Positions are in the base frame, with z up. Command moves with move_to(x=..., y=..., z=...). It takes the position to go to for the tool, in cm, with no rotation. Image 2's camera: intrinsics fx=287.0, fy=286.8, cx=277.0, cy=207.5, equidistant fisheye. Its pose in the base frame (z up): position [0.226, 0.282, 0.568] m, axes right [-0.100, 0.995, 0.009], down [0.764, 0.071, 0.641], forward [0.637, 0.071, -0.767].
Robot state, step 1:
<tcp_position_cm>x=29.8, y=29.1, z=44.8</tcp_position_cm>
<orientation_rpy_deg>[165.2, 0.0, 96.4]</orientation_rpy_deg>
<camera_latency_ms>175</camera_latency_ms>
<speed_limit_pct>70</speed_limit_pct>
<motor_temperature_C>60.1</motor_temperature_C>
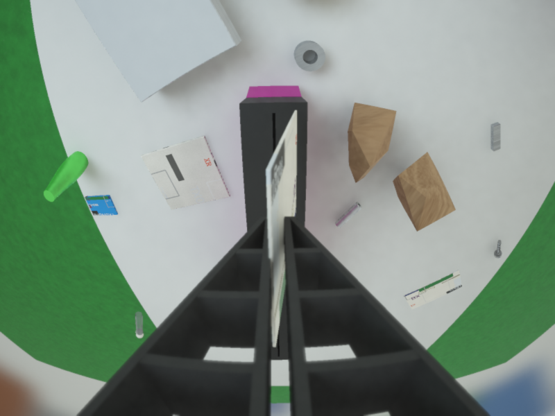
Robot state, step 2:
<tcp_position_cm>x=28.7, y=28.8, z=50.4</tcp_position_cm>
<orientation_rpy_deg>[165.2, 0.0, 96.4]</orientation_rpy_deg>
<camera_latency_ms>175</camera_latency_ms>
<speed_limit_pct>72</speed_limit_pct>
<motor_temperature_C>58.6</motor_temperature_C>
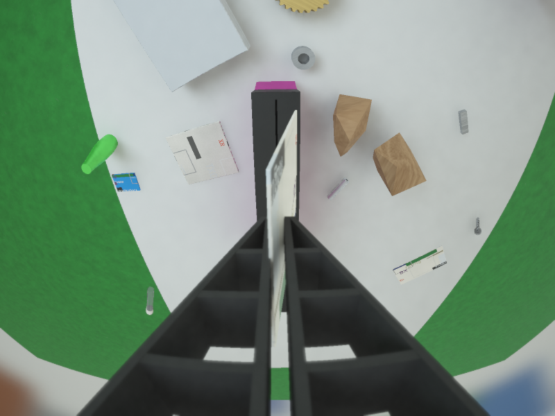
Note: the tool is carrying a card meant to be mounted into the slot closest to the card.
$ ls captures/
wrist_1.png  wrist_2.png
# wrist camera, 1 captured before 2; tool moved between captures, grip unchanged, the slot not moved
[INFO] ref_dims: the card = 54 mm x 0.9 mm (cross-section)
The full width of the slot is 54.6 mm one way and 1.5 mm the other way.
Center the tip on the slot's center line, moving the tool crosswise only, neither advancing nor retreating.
move_to(x=28.9, y=27.9, z=50.4)
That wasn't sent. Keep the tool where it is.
move_to(x=28.7, y=28.8, z=50.4)
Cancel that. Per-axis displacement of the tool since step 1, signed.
x=-1.1, y=-0.3, z=5.6
